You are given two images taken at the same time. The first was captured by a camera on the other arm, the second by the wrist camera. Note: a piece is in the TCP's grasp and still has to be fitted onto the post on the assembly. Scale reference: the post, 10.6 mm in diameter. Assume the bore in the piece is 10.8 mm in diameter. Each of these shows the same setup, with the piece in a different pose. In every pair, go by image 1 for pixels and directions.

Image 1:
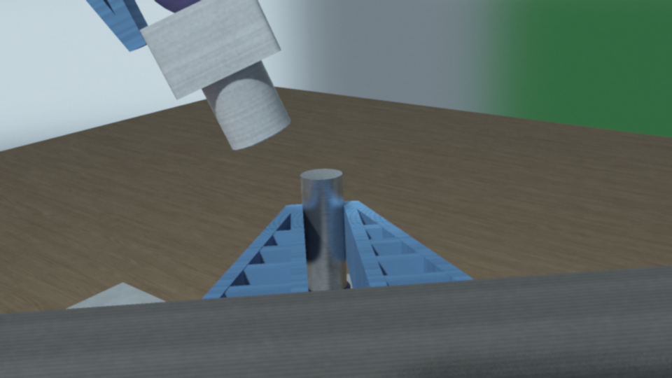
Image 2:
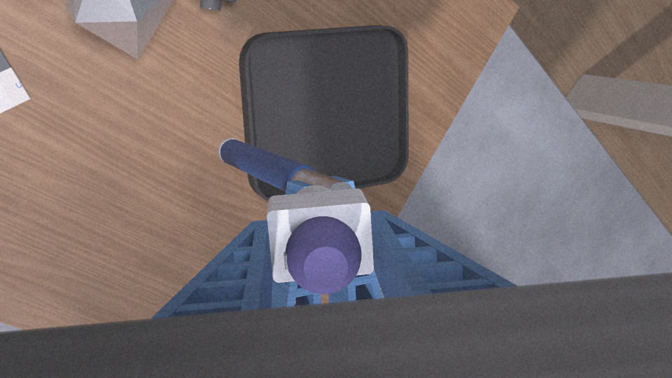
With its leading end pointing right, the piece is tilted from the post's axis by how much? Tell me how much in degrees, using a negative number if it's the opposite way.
22

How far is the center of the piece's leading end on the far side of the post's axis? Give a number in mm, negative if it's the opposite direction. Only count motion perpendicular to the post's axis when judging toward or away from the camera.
-0.1

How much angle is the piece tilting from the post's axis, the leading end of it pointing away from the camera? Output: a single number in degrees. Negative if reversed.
0

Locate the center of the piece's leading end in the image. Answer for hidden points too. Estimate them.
(262, 135)

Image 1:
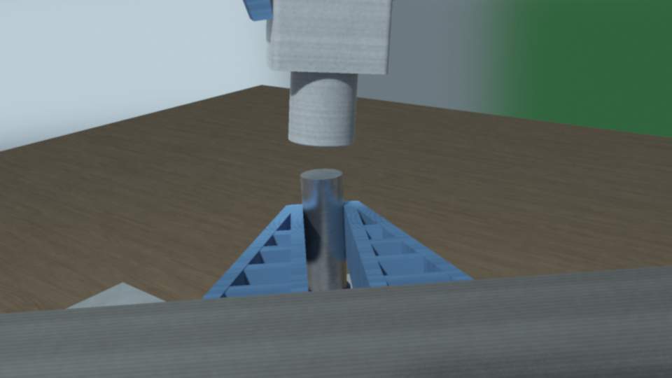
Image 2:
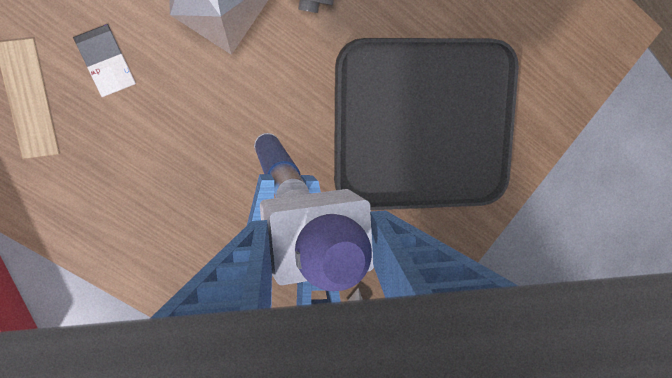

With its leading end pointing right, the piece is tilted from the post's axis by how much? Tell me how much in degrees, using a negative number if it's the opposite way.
-5

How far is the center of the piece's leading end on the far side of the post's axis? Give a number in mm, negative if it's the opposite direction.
-4.2

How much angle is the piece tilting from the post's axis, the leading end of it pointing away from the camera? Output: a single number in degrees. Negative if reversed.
-2

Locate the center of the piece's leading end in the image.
(321, 140)

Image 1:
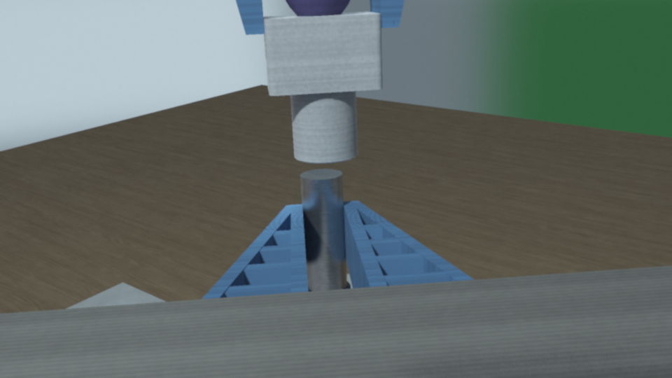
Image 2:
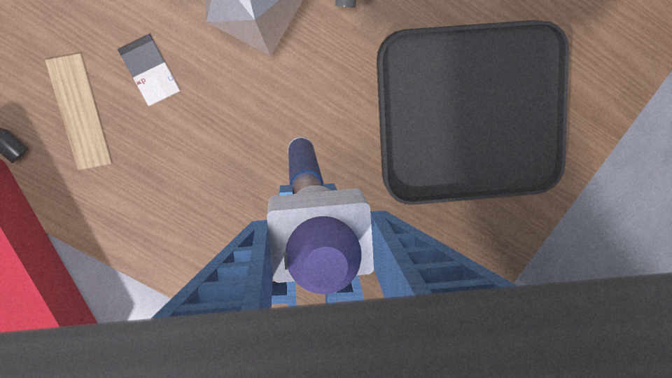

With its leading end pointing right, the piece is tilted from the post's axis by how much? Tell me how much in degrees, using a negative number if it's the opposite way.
0

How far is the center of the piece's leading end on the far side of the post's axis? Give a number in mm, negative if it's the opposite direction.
0.1

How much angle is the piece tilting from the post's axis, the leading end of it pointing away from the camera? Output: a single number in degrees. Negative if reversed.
0

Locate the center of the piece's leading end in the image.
(326, 155)

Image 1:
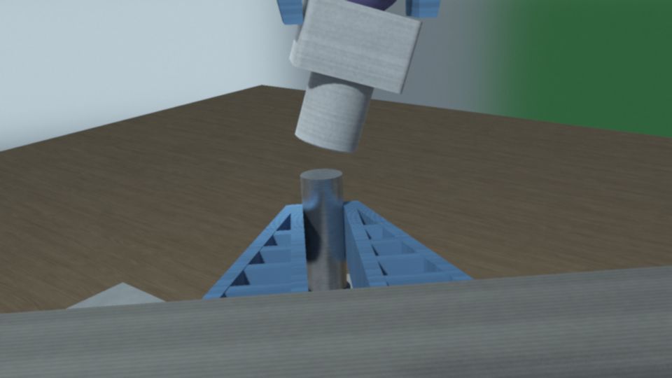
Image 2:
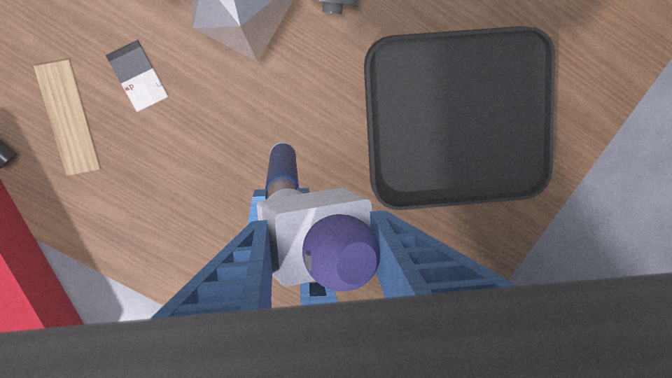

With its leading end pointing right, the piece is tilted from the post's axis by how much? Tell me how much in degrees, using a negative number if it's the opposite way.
-18

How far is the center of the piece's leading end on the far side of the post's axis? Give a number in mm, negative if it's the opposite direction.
0.9

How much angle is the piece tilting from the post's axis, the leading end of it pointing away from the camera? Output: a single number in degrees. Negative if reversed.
-1

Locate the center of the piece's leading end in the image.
(325, 142)

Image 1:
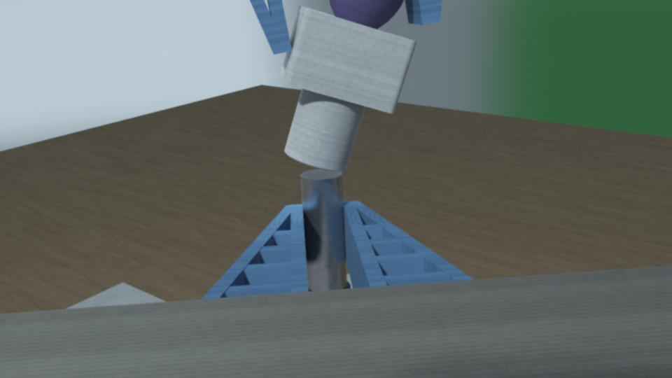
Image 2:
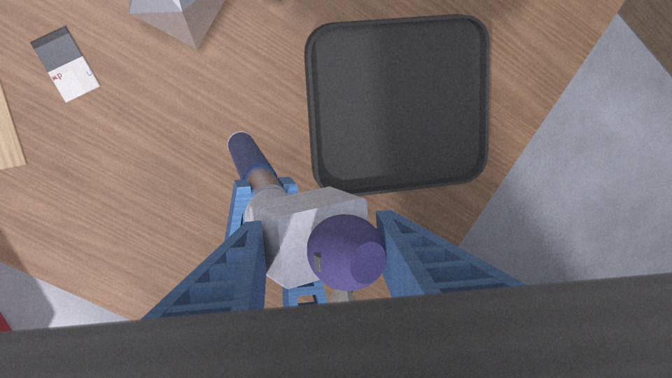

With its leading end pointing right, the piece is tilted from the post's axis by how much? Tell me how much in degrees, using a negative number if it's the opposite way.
-19

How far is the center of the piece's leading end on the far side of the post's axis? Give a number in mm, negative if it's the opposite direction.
-3.1

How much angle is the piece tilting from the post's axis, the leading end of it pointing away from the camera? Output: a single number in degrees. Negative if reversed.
0

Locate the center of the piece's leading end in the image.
(315, 160)
